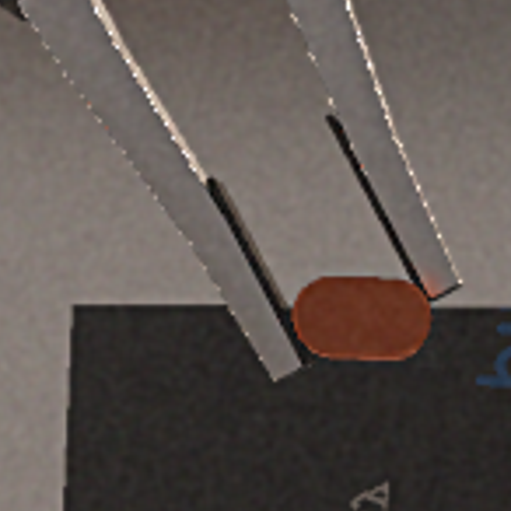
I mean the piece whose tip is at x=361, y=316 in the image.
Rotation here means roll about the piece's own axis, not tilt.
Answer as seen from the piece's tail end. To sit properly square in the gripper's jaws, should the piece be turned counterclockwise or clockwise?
Clockwise
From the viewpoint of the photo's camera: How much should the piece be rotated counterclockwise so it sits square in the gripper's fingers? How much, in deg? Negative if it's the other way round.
30
